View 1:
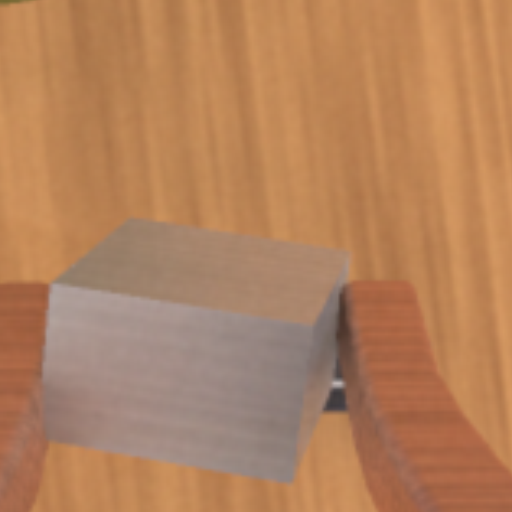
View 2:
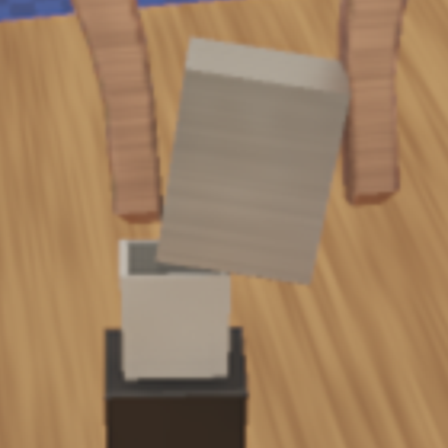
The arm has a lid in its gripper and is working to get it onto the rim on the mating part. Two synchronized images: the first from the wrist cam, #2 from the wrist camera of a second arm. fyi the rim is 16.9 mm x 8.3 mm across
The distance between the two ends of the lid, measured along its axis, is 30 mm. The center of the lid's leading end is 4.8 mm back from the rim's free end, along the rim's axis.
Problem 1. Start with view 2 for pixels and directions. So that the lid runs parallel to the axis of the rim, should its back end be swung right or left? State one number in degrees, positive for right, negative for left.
-7

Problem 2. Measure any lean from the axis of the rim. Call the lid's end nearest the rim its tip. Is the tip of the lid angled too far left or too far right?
Too far left

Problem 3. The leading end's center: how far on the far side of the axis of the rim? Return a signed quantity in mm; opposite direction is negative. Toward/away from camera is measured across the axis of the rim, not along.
-3.7

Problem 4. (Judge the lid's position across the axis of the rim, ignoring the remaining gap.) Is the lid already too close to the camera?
Yes

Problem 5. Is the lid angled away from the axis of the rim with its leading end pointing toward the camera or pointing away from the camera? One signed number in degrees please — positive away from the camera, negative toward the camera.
-17

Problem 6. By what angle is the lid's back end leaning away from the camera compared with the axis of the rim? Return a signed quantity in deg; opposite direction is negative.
17

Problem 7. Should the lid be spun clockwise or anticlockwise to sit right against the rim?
anticlockwise

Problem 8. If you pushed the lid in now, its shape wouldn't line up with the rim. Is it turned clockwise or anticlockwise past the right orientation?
It's turned clockwise past it.

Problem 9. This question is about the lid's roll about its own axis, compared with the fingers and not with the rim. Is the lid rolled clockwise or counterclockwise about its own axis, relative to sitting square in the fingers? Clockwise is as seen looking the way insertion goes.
Clockwise

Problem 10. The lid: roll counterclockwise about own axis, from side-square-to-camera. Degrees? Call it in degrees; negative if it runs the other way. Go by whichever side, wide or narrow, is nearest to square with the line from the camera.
3
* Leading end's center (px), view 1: [231, 300]
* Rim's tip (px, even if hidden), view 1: [315, 345]
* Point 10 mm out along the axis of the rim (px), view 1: [318, 344]
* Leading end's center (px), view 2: [234, 252]
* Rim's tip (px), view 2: [175, 257]
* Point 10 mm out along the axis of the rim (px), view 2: [175, 209]
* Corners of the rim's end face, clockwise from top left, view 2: [120, 240], [228, 238], [231, 275], [120, 277]
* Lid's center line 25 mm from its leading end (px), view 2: [261, 97]
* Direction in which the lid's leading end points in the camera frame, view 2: [-0.14, 0.90, 0.41]
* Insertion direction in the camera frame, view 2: [-0.01, 0.75, 0.66]
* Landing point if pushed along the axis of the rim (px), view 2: [233, 275]
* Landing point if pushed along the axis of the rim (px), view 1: [232, 302]
